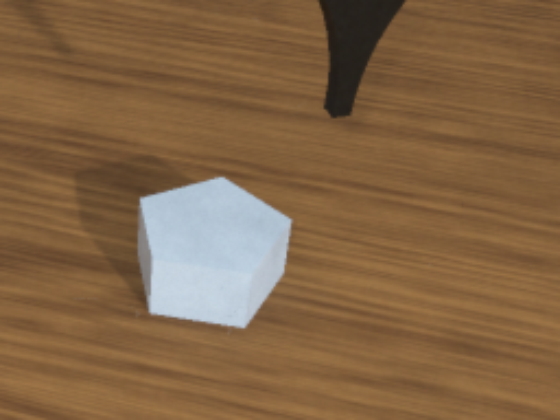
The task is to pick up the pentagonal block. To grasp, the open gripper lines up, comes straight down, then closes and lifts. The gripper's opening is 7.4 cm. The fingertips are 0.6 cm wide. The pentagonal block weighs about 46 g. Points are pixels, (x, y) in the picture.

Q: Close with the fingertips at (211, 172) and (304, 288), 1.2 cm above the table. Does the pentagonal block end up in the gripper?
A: No.
